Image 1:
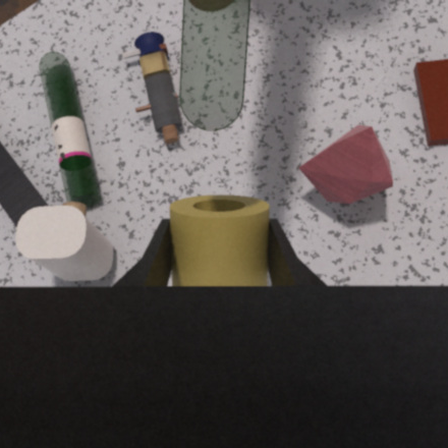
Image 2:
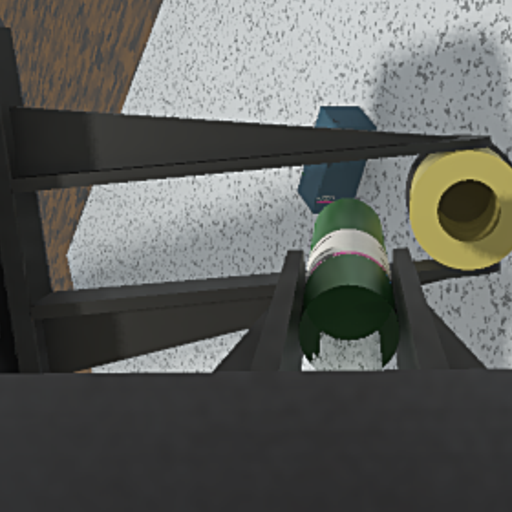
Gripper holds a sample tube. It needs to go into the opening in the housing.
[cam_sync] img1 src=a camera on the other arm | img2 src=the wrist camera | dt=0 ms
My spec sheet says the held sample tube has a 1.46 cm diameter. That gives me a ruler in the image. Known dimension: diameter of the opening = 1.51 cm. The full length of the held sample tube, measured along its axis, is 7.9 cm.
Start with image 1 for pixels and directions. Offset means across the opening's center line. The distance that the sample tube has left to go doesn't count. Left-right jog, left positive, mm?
-2 mm
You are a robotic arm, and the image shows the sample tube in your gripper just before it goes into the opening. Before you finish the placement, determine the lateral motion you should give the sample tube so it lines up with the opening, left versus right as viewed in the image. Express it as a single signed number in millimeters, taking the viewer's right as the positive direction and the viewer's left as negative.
+2 mm
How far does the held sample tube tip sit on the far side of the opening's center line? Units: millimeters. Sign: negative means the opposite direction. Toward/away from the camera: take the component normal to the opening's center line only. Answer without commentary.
-27
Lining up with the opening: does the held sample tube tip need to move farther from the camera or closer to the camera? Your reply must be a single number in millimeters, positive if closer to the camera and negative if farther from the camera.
-27
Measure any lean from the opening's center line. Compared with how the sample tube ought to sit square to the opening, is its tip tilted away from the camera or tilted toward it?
Toward it
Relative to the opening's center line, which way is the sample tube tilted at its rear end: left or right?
right
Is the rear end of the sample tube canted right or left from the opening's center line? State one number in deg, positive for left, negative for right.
-4
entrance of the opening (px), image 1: (219, 205)
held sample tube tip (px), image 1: (209, 130)
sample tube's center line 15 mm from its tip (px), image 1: (213, 61)
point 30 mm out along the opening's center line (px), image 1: (218, 96)
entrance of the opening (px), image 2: (468, 211)
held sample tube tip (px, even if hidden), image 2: (347, 225)
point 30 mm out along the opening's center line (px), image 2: (475, 228)
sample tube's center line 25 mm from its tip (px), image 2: (348, 251)
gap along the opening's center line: 24 mm
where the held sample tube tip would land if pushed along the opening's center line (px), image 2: (354, 212)
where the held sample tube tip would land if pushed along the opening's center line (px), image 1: (210, 231)
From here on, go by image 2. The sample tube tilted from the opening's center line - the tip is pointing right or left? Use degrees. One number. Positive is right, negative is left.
-4
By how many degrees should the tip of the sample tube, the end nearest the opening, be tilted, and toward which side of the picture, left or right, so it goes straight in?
4° to the right
